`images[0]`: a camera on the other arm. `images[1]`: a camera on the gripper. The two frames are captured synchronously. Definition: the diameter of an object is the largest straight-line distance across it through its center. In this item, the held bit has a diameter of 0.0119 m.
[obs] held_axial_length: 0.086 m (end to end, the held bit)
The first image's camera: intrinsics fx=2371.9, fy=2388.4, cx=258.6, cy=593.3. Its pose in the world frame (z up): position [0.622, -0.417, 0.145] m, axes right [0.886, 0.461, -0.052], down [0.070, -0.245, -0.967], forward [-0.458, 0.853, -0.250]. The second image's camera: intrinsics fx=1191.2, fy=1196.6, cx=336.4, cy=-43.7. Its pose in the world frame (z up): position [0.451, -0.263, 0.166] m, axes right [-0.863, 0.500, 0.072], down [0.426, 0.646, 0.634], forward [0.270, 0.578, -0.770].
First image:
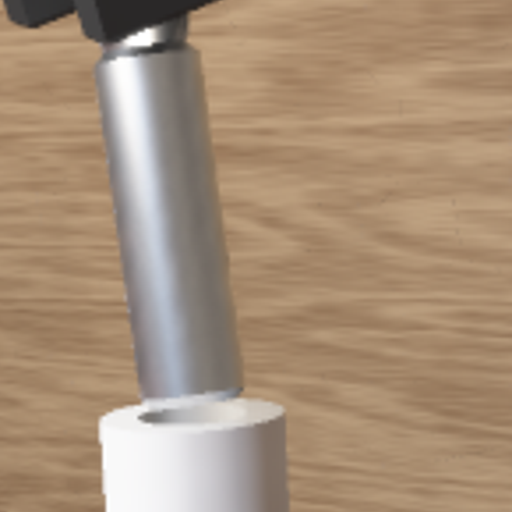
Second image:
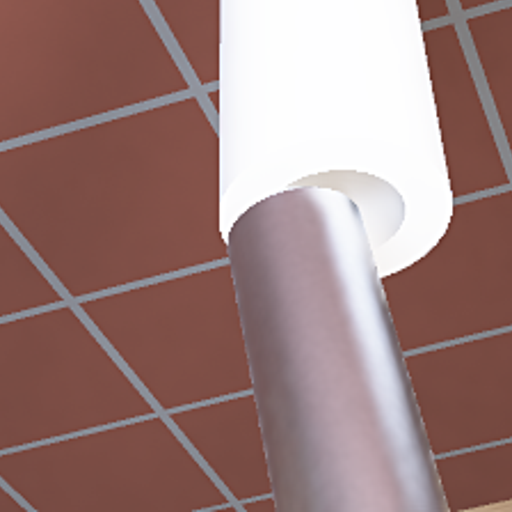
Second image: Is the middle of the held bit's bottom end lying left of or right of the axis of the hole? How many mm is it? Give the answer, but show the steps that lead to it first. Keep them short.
Leading end at (292, 223), hole at (336, 215)
Gap along the axis ≈ 2.0 mm
Pushed straight in, it lands at (291, 204)
Its miss has a component of 43.8 px left
Scale that way ≈ 11.22 px/mm
Offset = 43.8 / 11.22 = 3.9 mm
Answer: Left, 3.9 mm
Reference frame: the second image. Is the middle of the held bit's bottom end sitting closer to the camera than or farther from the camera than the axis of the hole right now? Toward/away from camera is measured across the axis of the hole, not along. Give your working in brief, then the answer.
The second image: leading end at (292, 223), hole at (336, 215)
The first image: leading end at (195, 403), hole at (192, 414)
Let g be the gap along the axis, d the offset away from the second image's camera, and s the offset to the right in the second image
s ≈ -3.9 mm
In the second image it looks 0.3 mm out along the axis: 0.79 g + 0.62 d + 0.01 s = 0.3
In the first image it looks 0.4 mm across the axis (right is positive): 0.85 d - 0.53 s = 0.4
Solving: g = 2.0 mm, d = -2.0 mm
Answer: Closer
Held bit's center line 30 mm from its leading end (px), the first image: (156, 131)
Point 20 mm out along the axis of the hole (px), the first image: (181, 236)
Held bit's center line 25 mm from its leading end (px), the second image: (358, 498)
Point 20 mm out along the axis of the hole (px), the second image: (354, 425)
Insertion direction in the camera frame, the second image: [-0.07, -0.63, 0.77]
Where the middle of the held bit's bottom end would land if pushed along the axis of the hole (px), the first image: (196, 421)
